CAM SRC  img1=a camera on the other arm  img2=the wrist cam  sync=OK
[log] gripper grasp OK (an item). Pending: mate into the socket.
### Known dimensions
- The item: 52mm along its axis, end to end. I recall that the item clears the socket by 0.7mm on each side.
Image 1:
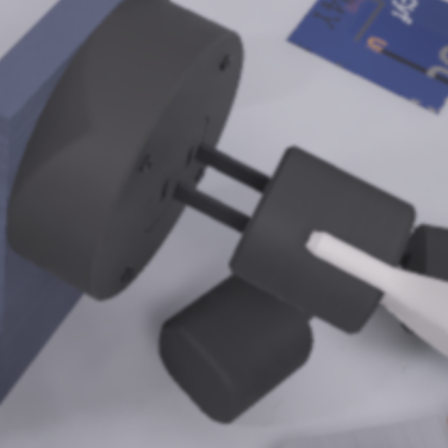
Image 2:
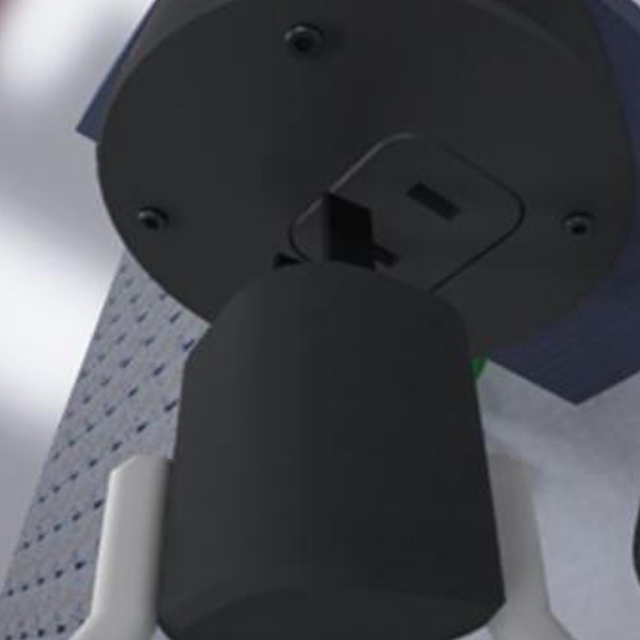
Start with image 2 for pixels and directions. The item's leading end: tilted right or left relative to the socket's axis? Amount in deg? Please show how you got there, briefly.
Leading end at [320, 232]
50 mm back along its center line: [325, 617]
If it were straight, that would be at [253, 614]
The difference has a component of 72.2 px right
At about 10.77 px/mm, that's 72.2 / 10.77 = 6.7 mm
Its tail end leans asin(6.7 / 50) = 8° that way, so its leading end points left
Final answer: 8 degrees left
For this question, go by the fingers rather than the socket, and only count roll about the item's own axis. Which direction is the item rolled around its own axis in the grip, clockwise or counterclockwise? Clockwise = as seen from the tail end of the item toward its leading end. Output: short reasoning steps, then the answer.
Across its leading end, its midline runs from [299, 224] to [341, 241]
Square in the fingers, that would run from [296, 232] to [344, 232]
So it's rolled about 30° clockwise
Final answer: Clockwise
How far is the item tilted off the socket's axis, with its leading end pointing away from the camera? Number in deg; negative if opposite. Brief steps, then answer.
If it were straight, the item would be seen about 47° from end-on
It's seen about 46° from end-on
Its tail end leans 47 - 46 = 1° closer to the camera, so its leading end points farther from the camera
Final answer: 1
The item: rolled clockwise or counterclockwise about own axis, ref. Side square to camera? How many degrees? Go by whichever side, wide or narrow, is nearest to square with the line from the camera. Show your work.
Across its leading end, its midline runs from [299, 224] to [341, 241]
Square to the camera, that would run from [296, 233] to [344, 232]
So it's rolled about 31° clockwise
Final answer: 31 degrees clockwise
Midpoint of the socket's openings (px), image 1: [176, 174]
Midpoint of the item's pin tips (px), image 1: [186, 169]
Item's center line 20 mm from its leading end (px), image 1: [262, 208]
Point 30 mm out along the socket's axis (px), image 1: [284, 231]
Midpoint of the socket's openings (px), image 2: [403, 227]
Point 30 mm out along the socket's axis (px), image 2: [387, 423]
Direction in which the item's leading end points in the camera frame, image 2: [0.00, -0.67, 0.74]
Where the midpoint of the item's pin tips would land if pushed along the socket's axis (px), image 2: [324, 211]
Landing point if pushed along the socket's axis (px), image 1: [172, 161]
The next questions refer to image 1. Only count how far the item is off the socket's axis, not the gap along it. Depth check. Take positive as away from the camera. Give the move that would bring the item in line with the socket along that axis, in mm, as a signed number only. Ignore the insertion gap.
+10.6
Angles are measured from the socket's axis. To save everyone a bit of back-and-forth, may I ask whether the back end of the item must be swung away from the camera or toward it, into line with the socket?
Toward
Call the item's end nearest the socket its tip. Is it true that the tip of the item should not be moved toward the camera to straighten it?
Yes
